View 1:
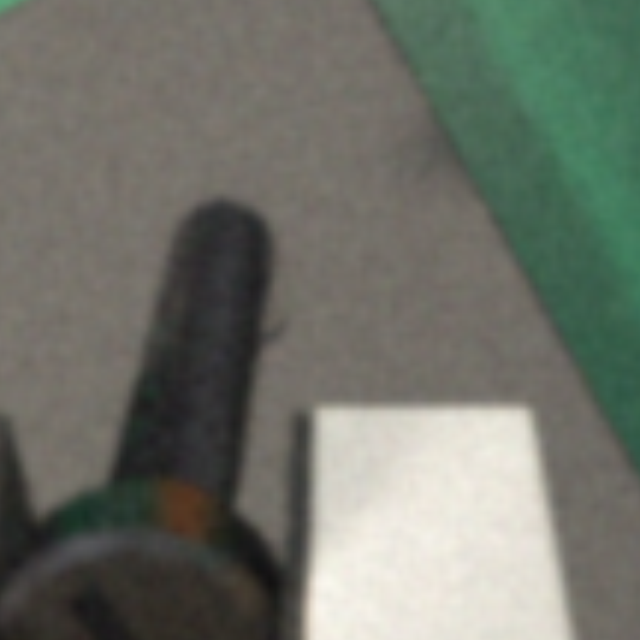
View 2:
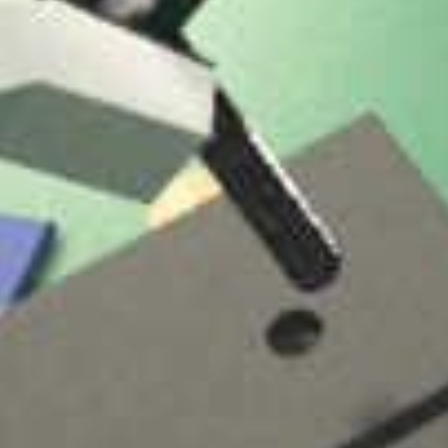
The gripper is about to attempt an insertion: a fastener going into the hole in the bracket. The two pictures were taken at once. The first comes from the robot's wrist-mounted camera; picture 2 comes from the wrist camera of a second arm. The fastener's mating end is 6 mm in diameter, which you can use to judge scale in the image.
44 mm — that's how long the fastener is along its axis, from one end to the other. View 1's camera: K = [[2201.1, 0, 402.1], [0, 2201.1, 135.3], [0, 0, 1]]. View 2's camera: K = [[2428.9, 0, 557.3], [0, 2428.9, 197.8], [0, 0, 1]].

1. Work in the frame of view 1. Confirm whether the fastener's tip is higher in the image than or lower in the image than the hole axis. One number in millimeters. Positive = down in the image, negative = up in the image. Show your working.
Leading end at (224, 245), hole at (242, 298)
Gap along the axis ≈ 8.9 mm
Pushed straight in, it lands at (225, 228)
Its miss has a component of 69.9 px up in the image
Scale that way ≈ 16.38 px/mm
Offset = 69.9 / 16.38 = 4.3 mm
=> -4.3
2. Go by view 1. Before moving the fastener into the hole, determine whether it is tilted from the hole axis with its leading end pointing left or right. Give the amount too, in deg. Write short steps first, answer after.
Leading end at (224, 245)
30 mm back along its center line: (171, 496)
If it were straight, that would be at (217, 325)
The difference has a component of 47.7 px left
At about 23.19 px/mm, that's 47.7 / 23.19 = 2.1 mm
Its rear end leans asin(2.1 / 30) = 4° that way, so its leading end points right
=> right, 4°
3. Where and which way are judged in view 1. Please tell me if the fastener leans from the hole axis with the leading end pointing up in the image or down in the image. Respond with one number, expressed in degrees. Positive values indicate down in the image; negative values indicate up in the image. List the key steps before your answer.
Leading end at (224, 245)
30 mm back along its center line: (171, 496)
If it were straight, that would be at (217, 325)
The difference has a component of 175.2 px down in the image
At about 22.85 px/mm, that's 175.2 / 22.85 = 7.7 mm
Its rear end leans asin(7.7 / 30) = 15° that way, so its leading end points up in the image
=> -15
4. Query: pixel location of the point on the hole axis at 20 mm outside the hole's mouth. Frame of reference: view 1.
(242, 351)
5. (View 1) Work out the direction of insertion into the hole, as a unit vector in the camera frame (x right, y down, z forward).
[-0.07, -0.06, 1.00]
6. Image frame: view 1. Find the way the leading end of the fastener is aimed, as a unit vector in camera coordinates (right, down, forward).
[0.00, -0.32, 0.95]
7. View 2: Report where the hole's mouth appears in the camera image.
(294, 333)
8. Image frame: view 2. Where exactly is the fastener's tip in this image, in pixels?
(318, 272)
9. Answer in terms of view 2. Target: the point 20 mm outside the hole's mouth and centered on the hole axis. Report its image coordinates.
(255, 219)
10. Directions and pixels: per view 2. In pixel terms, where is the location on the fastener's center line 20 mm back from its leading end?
(230, 151)
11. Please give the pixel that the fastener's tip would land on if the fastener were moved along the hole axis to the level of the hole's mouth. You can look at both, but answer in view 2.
(334, 321)
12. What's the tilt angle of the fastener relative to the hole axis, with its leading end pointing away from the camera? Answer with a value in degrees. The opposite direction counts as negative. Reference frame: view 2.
-8
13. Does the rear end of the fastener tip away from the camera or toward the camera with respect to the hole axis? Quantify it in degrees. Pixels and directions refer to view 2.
away, 8°
